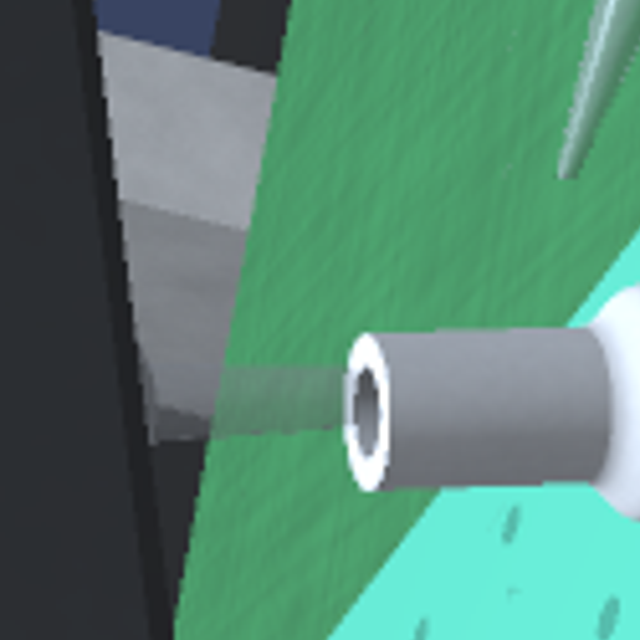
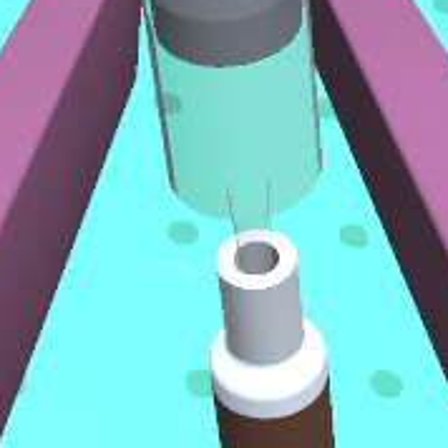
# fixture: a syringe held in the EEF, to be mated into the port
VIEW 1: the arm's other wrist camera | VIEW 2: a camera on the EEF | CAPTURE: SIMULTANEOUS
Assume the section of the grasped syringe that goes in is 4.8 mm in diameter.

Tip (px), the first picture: [350, 396]
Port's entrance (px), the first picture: [366, 412]
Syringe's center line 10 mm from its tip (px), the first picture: [188, 402]
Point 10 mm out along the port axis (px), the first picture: [206, 418]
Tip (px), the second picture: [256, 262]
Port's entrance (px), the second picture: [256, 258]
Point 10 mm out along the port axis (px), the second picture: [249, 197]
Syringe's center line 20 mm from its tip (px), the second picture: [241, 136]
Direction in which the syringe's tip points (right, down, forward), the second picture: [0.09, 0.81, 0.58]
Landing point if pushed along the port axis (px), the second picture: [257, 272]
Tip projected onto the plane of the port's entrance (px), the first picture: [375, 395]
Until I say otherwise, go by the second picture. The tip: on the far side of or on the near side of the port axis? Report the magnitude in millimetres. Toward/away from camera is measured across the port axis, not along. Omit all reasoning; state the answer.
2.2 mm to the near side
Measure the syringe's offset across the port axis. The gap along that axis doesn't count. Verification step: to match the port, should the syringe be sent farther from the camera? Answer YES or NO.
YES
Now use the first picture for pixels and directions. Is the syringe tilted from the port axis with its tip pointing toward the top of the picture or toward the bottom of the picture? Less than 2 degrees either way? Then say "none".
none
